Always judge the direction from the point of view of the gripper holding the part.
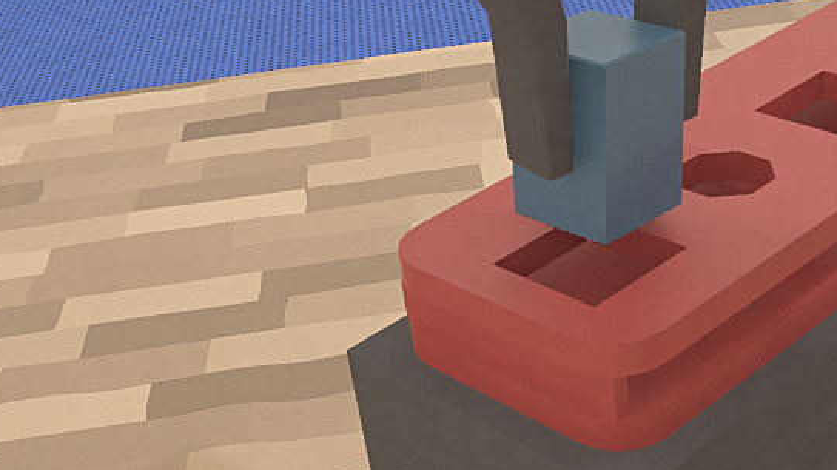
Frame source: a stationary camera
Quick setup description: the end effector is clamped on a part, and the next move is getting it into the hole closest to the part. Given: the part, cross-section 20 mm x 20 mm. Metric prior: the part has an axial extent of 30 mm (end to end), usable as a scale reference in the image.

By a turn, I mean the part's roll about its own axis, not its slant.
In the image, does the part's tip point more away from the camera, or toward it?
Away
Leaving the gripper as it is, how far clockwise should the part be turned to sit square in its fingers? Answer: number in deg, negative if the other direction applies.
9
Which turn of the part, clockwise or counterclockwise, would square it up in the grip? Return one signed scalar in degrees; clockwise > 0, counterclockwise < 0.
9
